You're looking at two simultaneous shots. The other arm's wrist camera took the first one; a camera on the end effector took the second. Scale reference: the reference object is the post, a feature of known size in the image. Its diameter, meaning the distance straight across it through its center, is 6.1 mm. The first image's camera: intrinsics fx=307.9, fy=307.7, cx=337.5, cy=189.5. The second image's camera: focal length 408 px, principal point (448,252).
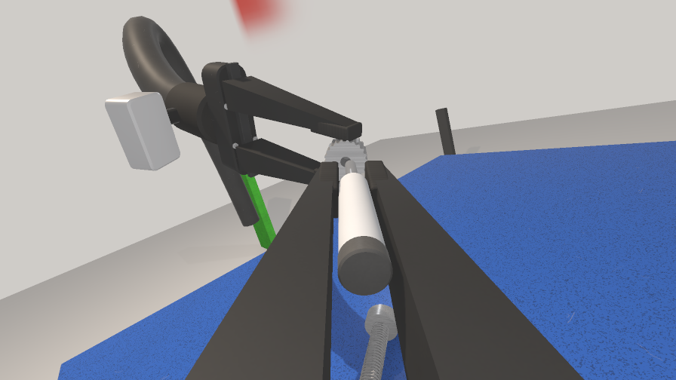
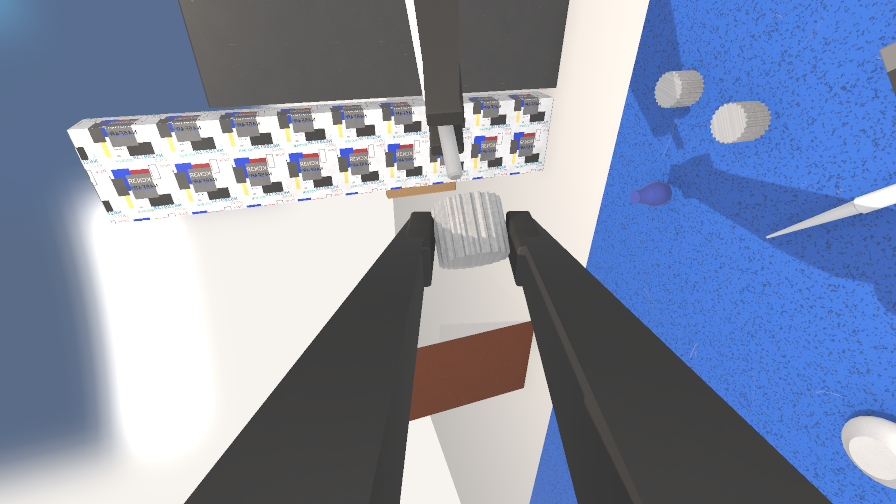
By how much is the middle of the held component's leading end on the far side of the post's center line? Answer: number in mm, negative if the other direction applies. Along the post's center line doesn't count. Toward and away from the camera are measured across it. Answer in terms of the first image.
1.2

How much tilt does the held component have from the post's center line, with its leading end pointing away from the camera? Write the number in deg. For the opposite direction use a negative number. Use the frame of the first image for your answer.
1

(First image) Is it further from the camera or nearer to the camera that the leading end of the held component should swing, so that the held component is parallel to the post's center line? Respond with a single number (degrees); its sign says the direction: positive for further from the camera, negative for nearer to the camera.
-1

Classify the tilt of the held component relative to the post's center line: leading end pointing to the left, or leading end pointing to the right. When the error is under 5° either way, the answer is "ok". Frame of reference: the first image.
ok

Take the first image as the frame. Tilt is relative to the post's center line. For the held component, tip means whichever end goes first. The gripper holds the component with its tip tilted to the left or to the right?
The tip is tilted to the left.
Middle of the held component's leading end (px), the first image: (345,161)
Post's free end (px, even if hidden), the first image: (350,165)
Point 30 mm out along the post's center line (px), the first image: (348,153)
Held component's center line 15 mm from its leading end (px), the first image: (346,155)
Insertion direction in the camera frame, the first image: [0.00, 0.33, -0.94]
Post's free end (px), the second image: (455,177)
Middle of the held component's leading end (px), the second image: (465,205)
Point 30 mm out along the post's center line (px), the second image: (470,252)
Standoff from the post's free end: 12.7 mm
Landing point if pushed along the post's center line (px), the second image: (459,174)
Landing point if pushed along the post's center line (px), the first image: (346,167)

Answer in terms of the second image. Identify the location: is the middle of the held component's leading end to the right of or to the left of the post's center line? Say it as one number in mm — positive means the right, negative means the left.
1.6

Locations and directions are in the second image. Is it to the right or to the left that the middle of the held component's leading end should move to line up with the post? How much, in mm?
1.6 mm left
